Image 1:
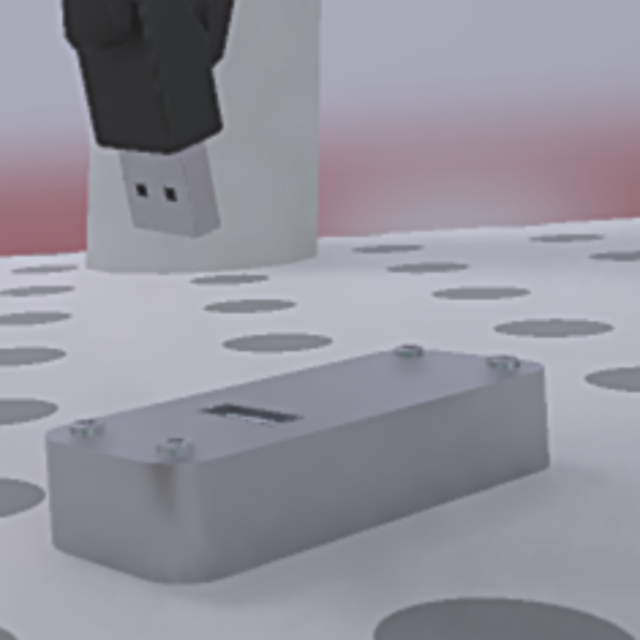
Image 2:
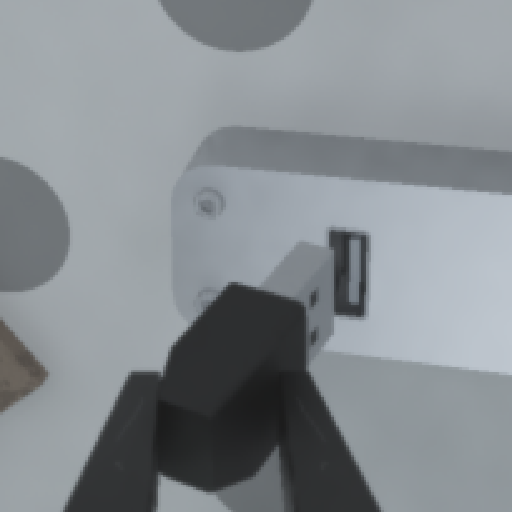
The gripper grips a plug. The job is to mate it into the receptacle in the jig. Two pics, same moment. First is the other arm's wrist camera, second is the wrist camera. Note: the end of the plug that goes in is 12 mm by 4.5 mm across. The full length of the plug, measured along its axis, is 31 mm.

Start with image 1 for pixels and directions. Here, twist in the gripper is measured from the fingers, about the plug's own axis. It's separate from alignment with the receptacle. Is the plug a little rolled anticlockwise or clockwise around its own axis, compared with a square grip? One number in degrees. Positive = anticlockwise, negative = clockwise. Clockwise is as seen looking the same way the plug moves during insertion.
3
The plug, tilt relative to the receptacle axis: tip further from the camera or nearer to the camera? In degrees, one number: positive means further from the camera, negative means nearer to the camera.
15
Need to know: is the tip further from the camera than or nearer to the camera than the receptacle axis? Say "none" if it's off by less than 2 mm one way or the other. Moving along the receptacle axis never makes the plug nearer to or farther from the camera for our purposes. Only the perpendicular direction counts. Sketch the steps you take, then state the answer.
Image 1: tip at x=176, y=227, receptacle at x=249, y=414
Image 2: tip at x=317, y=286, receptacle at x=347, y=273
Let g be the gap along the axis, d the offset away from image 1's camera, and s the offset to the right in image 1
s ≈ -7.5 mm
In image 1 it looks 24.0 mm out along the axis: 0.98 g + 0.22 d = 24.0
In image 2 it looks 2.6 mm out along the axis: 0.51 g - 0.75 d + 0.42 s = 2.6
Solving: g = 22.7 mm, d = 7.8 mm
So: further
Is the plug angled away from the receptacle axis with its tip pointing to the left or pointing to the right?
right
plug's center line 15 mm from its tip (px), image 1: x=154, y=117
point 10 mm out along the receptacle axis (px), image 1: x=244, y=334
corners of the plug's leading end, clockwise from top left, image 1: x=132, y=228, x=157, y=216, x=222, y=226, x=197, y=239
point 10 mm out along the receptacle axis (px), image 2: x=333, y=311
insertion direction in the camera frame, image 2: [0.25, -0.35, 0.90]
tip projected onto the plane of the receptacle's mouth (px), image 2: x=350, y=201
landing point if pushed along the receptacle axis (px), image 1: x=188, y=403
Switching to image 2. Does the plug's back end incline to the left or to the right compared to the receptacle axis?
left
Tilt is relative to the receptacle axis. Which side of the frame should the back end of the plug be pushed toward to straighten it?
Right
